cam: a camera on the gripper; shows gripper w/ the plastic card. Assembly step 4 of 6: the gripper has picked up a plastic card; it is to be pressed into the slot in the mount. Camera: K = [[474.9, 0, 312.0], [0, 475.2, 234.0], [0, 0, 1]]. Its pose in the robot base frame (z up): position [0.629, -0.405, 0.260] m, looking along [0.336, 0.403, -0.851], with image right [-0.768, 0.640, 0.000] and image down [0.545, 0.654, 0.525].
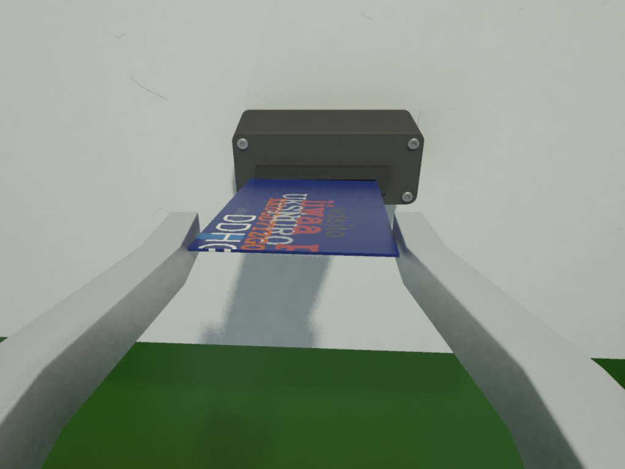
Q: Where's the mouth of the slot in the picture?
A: [322, 180]
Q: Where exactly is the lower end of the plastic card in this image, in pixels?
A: [312, 180]
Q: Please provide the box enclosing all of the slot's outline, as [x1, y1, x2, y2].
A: [270, 179, 373, 181]
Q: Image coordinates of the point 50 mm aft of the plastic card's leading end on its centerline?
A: [303, 213]
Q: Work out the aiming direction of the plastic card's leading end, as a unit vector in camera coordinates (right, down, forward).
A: [0.06, -0.32, 0.95]
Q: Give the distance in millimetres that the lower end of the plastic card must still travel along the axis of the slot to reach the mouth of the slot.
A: 36 mm
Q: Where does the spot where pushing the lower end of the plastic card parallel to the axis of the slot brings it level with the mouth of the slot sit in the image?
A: [312, 149]
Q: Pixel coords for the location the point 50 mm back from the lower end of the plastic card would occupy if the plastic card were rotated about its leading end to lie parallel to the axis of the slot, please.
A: [313, 244]
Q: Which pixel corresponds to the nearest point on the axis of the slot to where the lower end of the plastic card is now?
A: [323, 215]
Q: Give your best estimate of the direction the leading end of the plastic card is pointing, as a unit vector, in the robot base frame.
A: [0.10, 0.21, -0.97]
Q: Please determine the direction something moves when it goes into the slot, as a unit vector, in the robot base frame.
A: [0.00, 0.00, -1.00]
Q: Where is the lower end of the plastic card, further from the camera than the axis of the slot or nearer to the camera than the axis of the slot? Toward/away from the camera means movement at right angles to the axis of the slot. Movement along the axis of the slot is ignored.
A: Nearer
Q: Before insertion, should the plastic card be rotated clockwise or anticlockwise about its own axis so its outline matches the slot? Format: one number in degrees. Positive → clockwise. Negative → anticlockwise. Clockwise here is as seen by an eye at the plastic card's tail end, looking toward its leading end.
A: 0
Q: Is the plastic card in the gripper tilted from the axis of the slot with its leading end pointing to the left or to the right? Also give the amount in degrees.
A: Right, 3°
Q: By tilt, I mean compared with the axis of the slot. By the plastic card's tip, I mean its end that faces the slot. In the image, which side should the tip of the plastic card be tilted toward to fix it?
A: Left
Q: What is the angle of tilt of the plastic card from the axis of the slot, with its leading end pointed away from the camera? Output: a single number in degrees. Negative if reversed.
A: 13
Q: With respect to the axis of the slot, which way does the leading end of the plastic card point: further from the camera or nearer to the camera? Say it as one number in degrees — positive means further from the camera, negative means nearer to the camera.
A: 13
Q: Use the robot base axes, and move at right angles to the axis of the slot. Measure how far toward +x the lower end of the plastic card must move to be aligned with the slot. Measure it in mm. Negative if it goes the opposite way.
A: 7
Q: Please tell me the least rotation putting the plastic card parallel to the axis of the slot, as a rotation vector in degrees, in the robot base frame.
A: [-12, 6, 0]
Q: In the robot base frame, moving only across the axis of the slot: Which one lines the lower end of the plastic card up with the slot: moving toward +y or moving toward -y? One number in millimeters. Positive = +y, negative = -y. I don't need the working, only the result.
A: 16
